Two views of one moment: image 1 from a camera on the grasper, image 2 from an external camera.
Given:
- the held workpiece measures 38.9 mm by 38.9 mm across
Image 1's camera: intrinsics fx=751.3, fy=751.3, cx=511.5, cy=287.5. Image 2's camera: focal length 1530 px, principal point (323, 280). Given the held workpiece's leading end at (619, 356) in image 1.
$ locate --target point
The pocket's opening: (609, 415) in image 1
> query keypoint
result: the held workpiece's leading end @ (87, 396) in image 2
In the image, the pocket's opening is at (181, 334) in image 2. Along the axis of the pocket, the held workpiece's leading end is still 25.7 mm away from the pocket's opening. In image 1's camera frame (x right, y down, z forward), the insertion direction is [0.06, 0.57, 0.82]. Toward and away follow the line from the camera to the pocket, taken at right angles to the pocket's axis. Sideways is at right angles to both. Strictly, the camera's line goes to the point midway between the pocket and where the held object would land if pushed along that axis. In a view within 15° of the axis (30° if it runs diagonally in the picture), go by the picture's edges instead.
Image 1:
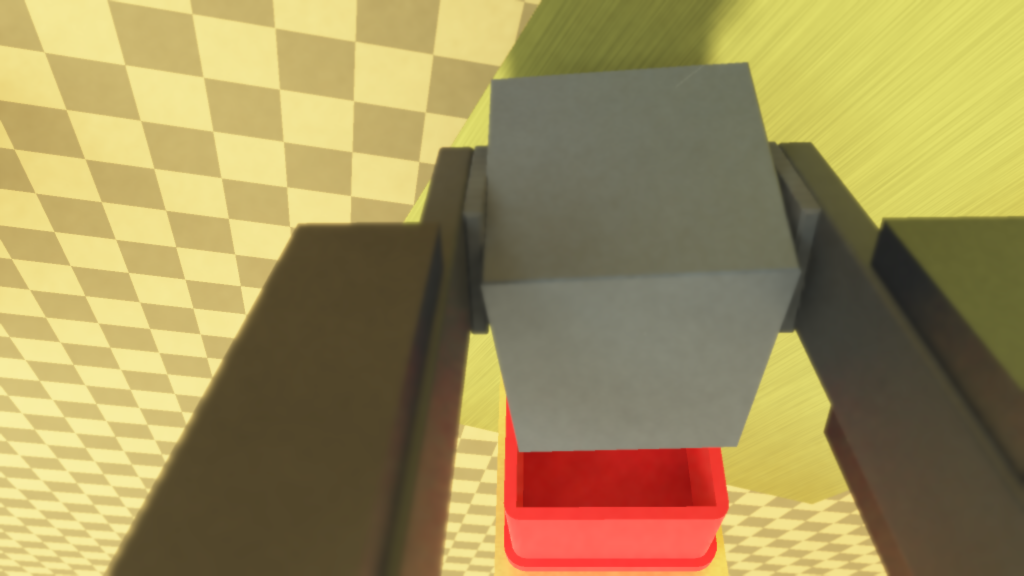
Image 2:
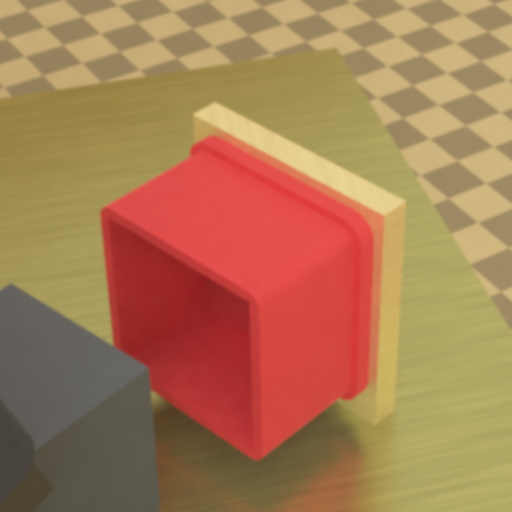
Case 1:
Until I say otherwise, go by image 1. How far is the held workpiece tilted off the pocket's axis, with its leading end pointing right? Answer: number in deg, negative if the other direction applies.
2
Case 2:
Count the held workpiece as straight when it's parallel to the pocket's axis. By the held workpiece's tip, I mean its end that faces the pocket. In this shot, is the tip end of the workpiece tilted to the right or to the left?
It's tilted to the right.
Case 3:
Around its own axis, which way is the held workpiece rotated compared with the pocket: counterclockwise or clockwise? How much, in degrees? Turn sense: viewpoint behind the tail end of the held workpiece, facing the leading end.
0°
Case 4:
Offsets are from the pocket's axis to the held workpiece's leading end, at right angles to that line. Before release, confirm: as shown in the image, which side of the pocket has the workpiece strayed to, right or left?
Right
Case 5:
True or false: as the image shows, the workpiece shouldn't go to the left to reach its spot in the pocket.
False
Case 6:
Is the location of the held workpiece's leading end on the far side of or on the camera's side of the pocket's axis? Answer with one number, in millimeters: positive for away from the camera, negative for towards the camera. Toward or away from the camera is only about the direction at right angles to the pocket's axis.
0.6
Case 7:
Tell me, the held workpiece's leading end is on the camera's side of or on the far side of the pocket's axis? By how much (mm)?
0.6 mm to the far side
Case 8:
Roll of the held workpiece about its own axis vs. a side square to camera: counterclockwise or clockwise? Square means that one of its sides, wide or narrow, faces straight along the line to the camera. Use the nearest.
Counterclockwise
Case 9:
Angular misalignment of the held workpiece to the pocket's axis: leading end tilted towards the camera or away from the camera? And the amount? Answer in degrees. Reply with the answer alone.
0°
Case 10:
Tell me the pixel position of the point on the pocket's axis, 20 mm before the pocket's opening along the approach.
(614, 372)
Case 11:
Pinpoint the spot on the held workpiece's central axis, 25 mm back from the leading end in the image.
(622, 282)
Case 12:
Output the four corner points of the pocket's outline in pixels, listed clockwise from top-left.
(518, 338), (692, 334), (716, 506), (516, 507)
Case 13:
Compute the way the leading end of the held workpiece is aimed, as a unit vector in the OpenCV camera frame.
[0.10, 0.57, 0.82]
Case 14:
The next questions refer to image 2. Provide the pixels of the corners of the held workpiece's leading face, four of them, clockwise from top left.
(12, 282), (150, 367), (161, 508), (32, 421)
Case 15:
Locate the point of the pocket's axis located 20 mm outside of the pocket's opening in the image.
(110, 382)
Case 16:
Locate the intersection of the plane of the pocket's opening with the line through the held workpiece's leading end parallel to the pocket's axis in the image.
(178, 334)
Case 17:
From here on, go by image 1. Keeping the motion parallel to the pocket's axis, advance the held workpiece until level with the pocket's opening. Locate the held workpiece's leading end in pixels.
(613, 413)
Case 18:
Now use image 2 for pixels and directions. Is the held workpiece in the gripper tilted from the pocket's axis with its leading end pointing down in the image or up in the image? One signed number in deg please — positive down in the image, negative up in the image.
-1
